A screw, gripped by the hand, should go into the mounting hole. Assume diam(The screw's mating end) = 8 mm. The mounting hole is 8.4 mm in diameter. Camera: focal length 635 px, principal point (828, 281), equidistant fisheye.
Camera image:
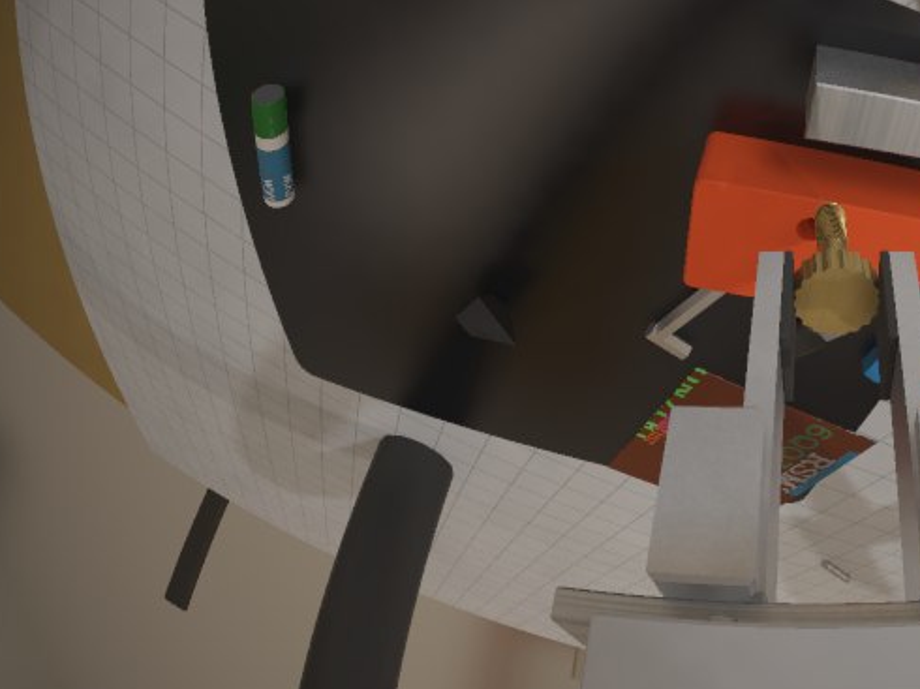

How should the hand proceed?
Tilt the screw's tail end 5 degrees to the far side, pivoting on its tip. Shift the screw 5 mm left and 13 mm to the far side. Then guide it straight in.
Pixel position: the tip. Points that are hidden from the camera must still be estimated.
(829, 214)
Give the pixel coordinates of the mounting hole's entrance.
(810, 229)
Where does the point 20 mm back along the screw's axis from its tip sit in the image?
(833, 258)
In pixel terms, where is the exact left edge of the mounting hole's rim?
(796, 229)
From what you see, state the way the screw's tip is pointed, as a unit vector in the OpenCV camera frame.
[-0.04, -0.61, 0.79]
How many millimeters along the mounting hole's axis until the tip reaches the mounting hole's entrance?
10 mm
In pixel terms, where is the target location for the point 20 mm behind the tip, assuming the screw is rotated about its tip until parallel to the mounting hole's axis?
(830, 265)
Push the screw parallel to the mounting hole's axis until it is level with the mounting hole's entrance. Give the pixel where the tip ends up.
(829, 191)
